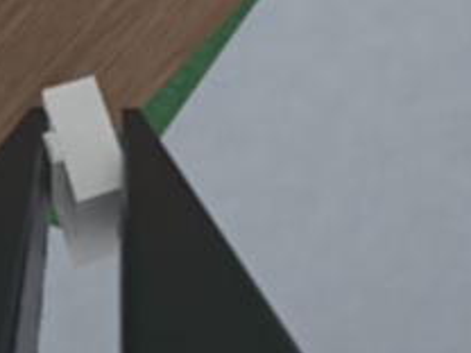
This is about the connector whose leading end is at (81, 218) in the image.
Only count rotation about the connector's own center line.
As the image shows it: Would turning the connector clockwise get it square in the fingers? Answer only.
yes
